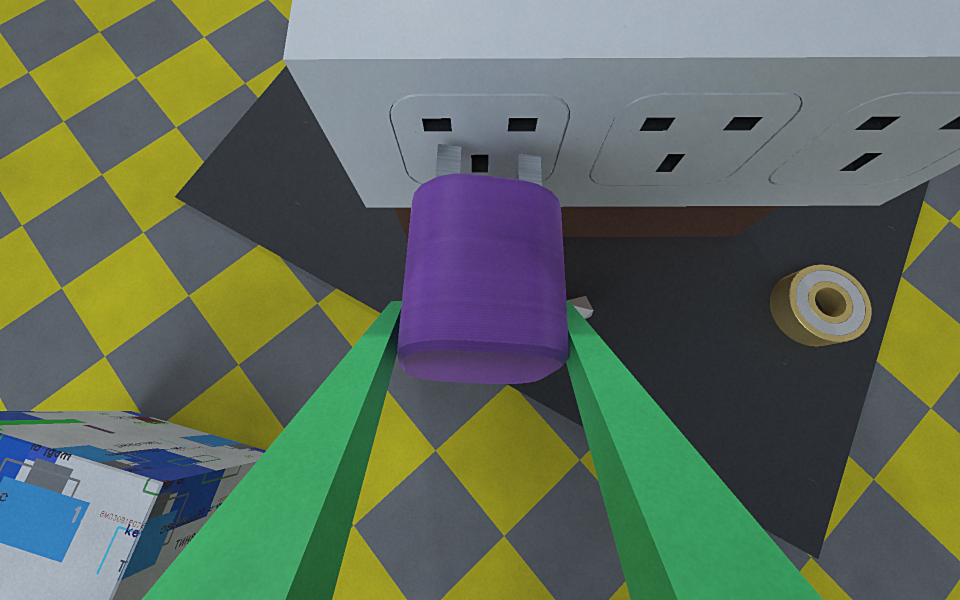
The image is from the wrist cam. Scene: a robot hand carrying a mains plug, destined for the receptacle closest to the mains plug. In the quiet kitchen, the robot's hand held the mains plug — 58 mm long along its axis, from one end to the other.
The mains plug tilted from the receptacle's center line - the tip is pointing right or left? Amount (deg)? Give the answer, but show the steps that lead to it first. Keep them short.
Tip at [483, 175]
50 mm back along its center line: [479, 338]
If it were straight, that would be at [484, 342]
The difference has a component of 5.0 px left
At about 3.86 px/mm, that's 5.0 / 3.86 = 1.3 mm
Its tail end leans asin(1.3 / 50) = 1° that way, so its tip points right
Answer: 1° right
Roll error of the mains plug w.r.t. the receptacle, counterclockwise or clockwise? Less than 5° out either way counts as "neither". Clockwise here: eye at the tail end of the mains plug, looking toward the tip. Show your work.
Across its tip, its midline runs from [436, 170] to [529, 181]
Matched to the receptacle, that would run from [436, 175] to [531, 176]
So it's rolled about 8° clockwise
Answer: Clockwise
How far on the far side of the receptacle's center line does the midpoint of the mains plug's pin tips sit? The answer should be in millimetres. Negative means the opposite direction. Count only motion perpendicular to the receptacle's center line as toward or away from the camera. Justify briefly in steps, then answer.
Tip at [483, 175], receptacle at [479, 148]
Gap along the axis ≈ 3.6 mm
Pushed straight in, it lands at [483, 165]
Its miss has a component of 17.1 px farther from the camera
Scale that way ≈ 2.1 px/mm
Offset = 17.1 / 2.1 = 8.1 mm
Answer: 8.1
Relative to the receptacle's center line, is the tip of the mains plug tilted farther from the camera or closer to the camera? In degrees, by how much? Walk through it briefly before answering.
Tip at [483, 175]
50 mm back along its center line: [479, 338]
If it were straight, that would be at [484, 342]
The difference has a component of 3.2 px closer to the camera
At about 0.66 px/mm, that's 3.2 / 0.66 = 4.8 mm
Its tail end leans asin(4.8 / 50) = 6° that way, so its tip points farther from the camera
Answer: 6° farther
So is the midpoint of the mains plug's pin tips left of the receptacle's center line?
No
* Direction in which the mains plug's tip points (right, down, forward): [0.02, -0.93, 0.36]
